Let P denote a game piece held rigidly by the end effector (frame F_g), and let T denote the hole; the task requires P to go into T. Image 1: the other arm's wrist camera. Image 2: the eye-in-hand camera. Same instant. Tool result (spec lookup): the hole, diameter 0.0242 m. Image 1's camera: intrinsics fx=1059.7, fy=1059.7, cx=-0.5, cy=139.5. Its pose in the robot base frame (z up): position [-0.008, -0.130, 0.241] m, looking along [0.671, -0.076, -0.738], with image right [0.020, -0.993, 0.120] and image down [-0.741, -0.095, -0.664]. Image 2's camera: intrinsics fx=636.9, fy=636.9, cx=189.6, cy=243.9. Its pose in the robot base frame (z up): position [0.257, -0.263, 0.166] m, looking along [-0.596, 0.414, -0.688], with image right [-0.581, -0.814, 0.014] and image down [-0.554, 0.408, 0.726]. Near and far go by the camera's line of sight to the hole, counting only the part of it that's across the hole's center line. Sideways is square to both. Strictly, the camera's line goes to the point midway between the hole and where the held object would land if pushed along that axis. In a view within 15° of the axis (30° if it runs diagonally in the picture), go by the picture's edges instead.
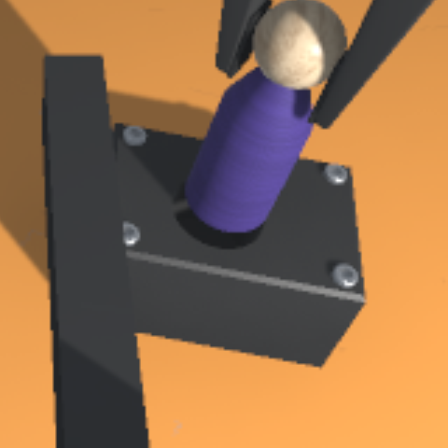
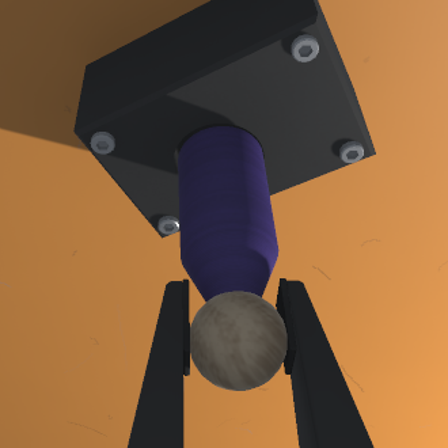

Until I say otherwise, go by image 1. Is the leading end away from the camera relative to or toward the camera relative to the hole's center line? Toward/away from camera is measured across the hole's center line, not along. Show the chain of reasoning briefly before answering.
Image 1: leading end at [226, 198], hole at [218, 211]
Image 2: leading end at [220, 159], hole at [218, 160]
Let g be the gap along the axis, d the offset away from image 1's camera, and s the offset to the right in image 1
s ≈ 0.7 mm
In image 1 it looks 3.8 mm out along the axis: 0.67 g + 0.74 d = 3.8
In image 2 it looks -0.3 mm out along the axis: 0.63 g - 0.77 d - 0.08 s = -0.3
Solving: g = 2.8 mm, d = 2.6 mm
Answer: away
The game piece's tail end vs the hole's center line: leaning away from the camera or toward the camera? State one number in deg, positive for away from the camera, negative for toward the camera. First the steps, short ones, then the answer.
Leading end at [226, 198]
50 mm back along its center line: [290, 63]
If it were straight, that would be at [288, 59]
The difference has a component of 3.1 px toward the camera
At about 2.87 px/mm, that's 3.1 / 2.87 = 1.1 mm
Its tail end leans asin(1.1 / 50) = 1° that way, so its leading end points away from the camera
Answer: -1
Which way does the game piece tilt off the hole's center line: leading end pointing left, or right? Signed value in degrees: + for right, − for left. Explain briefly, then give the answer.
Leading end at [226, 198]
50 mm back along its center line: [290, 63]
If it were straight, that would be at [288, 59]
The difference has a component of 2.9 px right
At about 4.59 px/mm, that's 2.9 / 4.59 = 0.6 mm
Its tail end leans asin(0.6 / 50) = 1° that way, so its leading end points left
Answer: -1
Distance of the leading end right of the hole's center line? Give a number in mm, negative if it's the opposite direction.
0.7
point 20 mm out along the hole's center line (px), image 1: [240, 160]
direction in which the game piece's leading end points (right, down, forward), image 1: [-0.12, 0.65, 0.75]
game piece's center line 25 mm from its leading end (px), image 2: [226, 228]
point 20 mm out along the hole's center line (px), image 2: [222, 212]
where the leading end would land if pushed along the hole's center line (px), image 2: [219, 152]
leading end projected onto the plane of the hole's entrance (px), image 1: [223, 205]
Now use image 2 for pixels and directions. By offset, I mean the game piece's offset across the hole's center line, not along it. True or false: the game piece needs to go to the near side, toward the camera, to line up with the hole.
False
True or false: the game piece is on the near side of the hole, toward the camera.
True
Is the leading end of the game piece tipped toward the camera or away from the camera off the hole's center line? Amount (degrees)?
toward, 1 degree
